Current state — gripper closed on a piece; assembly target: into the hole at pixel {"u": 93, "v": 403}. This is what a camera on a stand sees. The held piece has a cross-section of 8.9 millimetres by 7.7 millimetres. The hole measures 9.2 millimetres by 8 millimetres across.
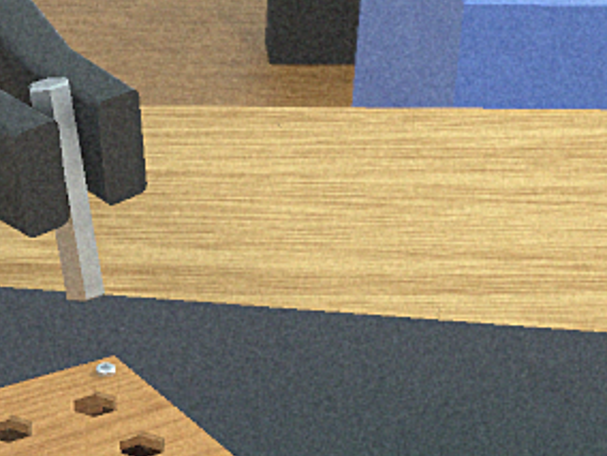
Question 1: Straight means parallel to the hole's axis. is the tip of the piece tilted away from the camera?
no
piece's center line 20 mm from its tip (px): (69, 200)

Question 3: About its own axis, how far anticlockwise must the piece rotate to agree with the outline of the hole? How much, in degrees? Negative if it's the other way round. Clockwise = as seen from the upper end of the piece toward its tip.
-3
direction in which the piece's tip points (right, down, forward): [0.17, 0.91, 0.38]

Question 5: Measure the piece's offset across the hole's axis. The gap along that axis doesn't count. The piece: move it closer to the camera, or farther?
Closer

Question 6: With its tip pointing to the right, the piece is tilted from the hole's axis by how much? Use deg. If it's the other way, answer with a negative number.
10

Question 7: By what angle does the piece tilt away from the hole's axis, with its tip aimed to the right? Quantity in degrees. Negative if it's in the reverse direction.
10
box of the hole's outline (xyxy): [73, 392, 113, 414]
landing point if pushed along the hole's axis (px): (84, 374)
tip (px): (85, 295)
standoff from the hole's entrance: 18.5 mm
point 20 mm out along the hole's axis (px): (94, 316)
